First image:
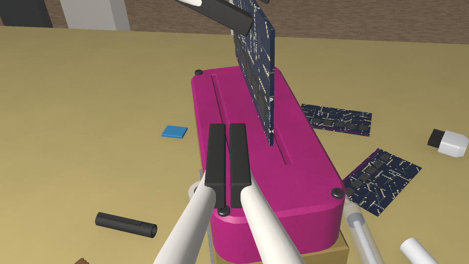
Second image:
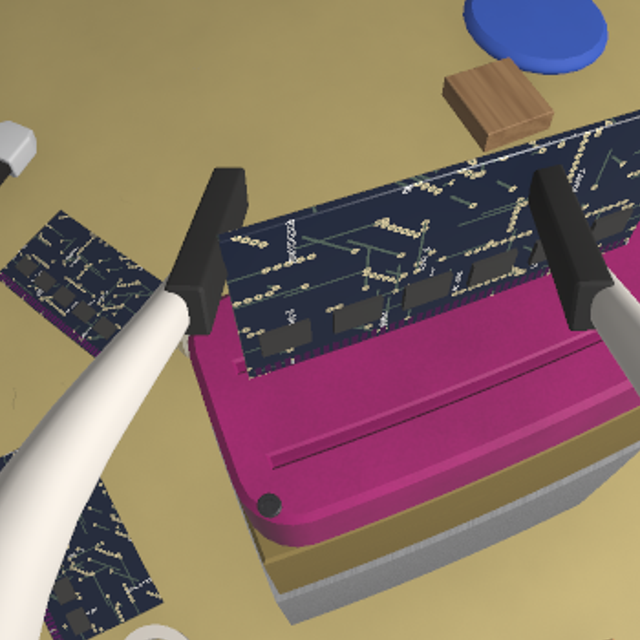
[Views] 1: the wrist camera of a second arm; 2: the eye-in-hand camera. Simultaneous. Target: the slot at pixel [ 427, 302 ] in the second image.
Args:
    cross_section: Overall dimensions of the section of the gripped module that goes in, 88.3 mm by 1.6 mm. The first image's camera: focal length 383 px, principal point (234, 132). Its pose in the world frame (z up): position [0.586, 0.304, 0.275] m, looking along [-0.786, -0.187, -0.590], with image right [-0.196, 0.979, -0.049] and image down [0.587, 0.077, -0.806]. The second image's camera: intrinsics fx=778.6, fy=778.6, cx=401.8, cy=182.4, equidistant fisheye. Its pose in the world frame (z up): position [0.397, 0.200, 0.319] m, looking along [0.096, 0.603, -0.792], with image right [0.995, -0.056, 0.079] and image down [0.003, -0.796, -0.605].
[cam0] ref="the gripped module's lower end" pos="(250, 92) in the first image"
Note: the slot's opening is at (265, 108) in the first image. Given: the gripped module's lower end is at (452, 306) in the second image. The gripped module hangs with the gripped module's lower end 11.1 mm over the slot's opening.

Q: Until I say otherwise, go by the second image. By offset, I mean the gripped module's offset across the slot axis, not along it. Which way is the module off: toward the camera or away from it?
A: Toward the camera, 5.7 mm.
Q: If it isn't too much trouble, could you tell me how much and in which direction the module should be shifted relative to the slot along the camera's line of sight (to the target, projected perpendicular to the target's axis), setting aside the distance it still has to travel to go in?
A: 5.7 mm away from the camera
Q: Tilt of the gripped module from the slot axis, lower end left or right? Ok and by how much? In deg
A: 0°
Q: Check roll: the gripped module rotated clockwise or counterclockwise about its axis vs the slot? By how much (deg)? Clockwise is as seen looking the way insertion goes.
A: 0°
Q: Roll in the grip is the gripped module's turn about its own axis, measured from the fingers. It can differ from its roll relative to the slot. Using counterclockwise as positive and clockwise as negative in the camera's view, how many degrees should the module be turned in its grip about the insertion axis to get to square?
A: -22°
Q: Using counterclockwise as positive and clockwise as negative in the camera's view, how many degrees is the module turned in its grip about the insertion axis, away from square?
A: +22°
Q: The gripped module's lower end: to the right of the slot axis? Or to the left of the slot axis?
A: right
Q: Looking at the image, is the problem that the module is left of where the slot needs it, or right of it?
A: It's right of it.
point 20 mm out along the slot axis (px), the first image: (265, 73)
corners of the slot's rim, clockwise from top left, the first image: (248, 71), (252, 70), (290, 160), (285, 161)
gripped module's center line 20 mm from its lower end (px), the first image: (249, 55)
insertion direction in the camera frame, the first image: [0.05, 0.81, 0.59]
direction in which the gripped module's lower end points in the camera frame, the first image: [0.05, 0.81, 0.59]
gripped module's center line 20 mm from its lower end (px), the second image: (466, 255)
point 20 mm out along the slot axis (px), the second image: (438, 255)
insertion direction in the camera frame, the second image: [-0.08, 0.61, 0.79]
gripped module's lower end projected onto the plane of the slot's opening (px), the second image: (445, 330)
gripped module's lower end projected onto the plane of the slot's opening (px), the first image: (251, 111)
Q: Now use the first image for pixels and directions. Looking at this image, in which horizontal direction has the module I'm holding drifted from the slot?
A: To the left.
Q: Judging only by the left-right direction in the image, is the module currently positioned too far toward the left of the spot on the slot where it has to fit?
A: Yes
